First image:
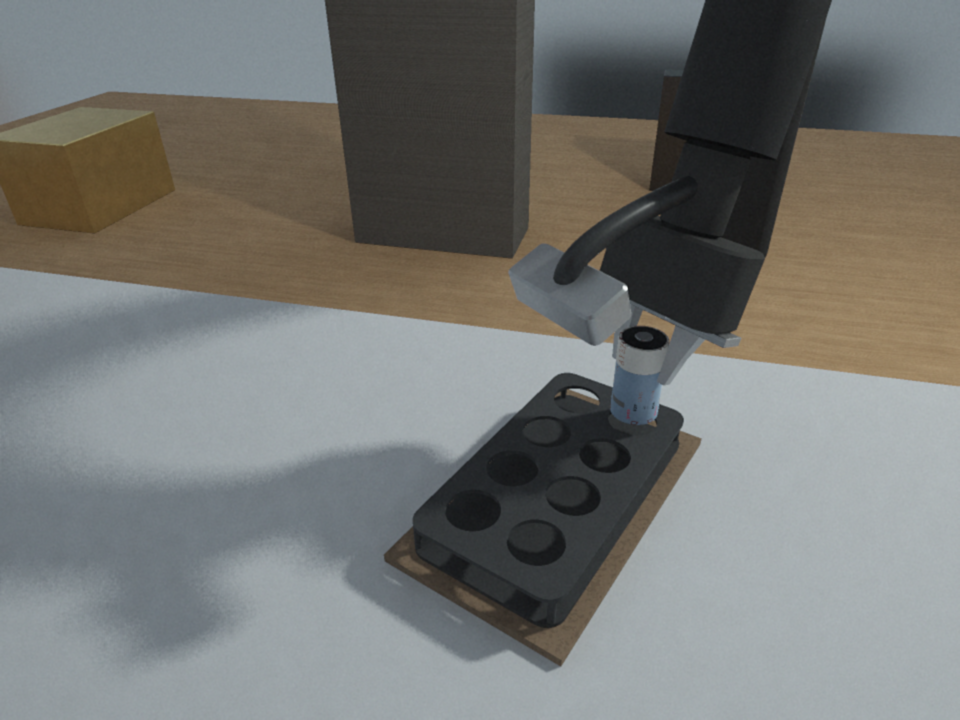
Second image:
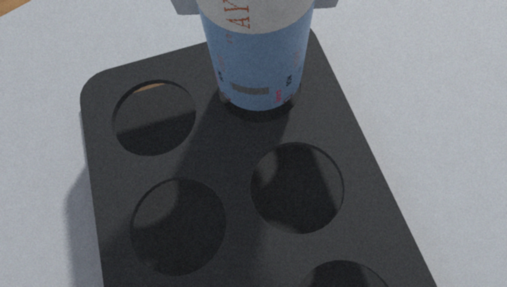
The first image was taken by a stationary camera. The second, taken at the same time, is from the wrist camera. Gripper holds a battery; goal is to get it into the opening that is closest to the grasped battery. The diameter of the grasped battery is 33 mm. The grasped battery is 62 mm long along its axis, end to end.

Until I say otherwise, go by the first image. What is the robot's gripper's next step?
It's lined up and straight, so guide it straight in.
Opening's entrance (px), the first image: [632, 420]
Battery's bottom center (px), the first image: [633, 410]
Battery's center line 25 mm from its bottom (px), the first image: [637, 381]
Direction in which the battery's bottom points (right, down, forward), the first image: [0.01, 0.83, 0.55]
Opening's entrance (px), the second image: [259, 85]
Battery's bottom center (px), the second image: [258, 73]
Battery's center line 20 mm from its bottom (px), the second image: [257, 39]
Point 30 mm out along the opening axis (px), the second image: [257, 36]
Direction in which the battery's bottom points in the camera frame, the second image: [0.04, 0.36, 0.93]
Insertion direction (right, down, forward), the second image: [0.04, 0.36, 0.93]
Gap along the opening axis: 0.0088 m
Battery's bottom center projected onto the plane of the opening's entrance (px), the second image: [259, 85]
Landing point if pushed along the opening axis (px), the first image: [632, 420]
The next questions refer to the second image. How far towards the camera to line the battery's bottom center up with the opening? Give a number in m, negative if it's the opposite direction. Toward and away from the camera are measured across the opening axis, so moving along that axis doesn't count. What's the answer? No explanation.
-0.0002
